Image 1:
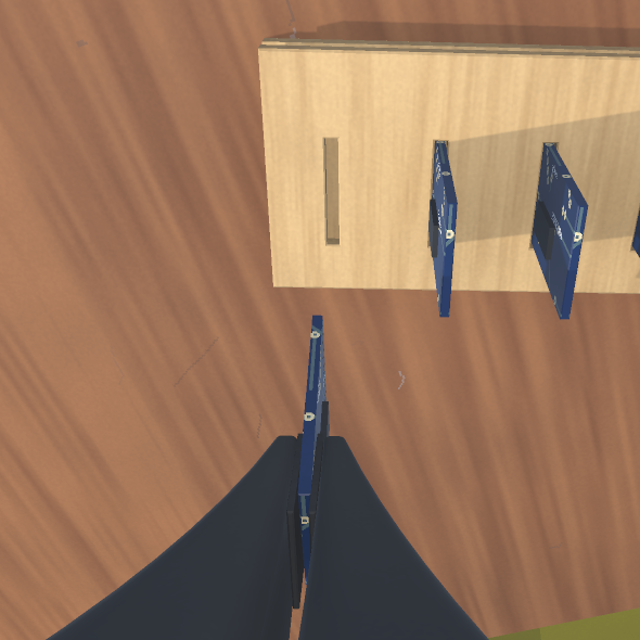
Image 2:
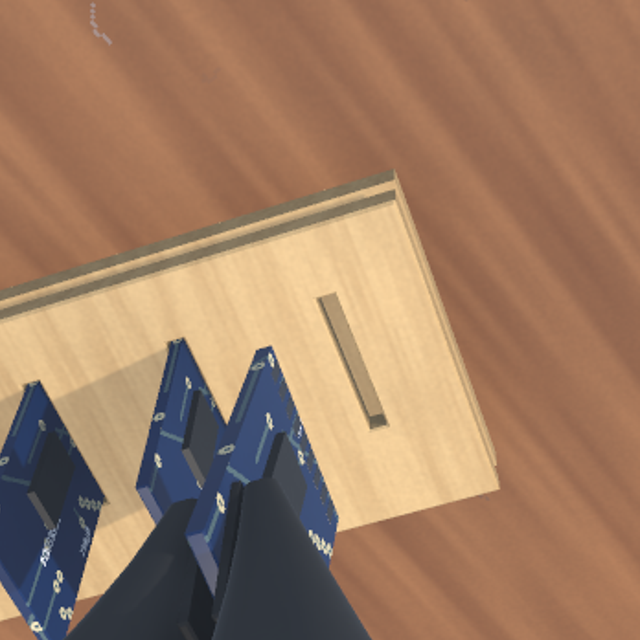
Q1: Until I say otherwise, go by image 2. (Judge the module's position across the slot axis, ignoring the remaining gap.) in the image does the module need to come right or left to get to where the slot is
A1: right
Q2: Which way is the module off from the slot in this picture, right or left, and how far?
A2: Left, 5.6 mm
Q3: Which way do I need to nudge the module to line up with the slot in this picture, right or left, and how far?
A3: Right, 5.6 mm
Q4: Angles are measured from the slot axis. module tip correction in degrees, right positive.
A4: -4
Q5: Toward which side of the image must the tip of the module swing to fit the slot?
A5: Left
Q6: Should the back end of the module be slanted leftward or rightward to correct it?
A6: It should be slanted rightward.
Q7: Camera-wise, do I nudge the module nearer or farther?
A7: farther
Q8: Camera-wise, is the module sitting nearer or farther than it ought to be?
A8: nearer
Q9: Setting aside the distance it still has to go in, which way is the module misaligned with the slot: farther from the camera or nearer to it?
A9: Nearer
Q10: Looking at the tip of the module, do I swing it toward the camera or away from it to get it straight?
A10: Toward
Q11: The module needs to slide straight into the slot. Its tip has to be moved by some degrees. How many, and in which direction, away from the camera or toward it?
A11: 8 degrees, toward the camera.
